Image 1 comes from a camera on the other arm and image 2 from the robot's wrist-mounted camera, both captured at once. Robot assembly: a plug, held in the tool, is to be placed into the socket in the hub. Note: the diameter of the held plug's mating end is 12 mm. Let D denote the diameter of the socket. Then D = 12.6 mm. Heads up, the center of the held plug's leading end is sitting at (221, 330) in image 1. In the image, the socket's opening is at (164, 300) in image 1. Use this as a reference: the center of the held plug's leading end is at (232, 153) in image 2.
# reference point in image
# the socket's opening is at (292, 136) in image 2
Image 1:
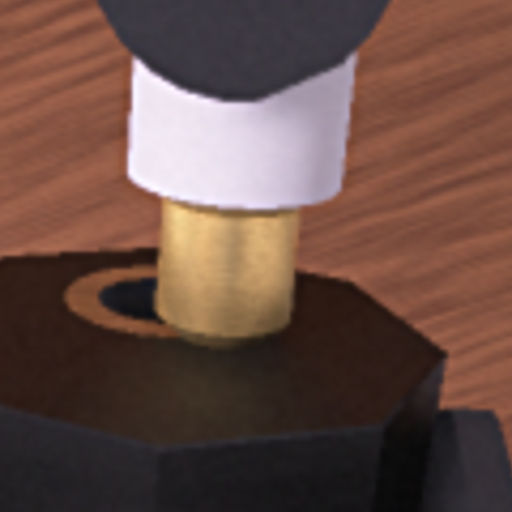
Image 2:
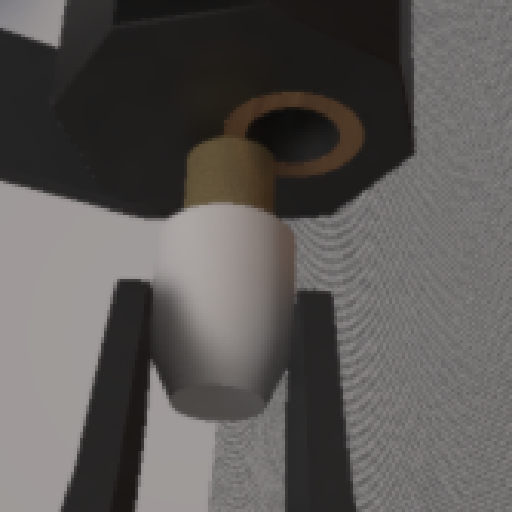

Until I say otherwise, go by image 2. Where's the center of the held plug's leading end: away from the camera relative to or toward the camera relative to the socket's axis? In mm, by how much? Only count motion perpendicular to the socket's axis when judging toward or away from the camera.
4 mm away
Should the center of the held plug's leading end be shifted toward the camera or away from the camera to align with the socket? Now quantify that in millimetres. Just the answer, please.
4 mm toward
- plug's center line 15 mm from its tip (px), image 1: (235, 165)
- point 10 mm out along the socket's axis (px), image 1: (171, 196)
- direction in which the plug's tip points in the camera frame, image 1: [-0.05, 0.90, 0.44]
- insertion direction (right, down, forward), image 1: [-0.05, 0.90, 0.44]
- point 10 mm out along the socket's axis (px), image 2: (290, 200)
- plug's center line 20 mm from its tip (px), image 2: (224, 281)
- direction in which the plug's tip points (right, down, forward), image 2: [0.06, -0.90, 0.43]
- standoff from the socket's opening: 0 mm
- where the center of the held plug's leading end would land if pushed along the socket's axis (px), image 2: (232, 152)
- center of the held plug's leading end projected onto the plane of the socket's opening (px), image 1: (221, 332)
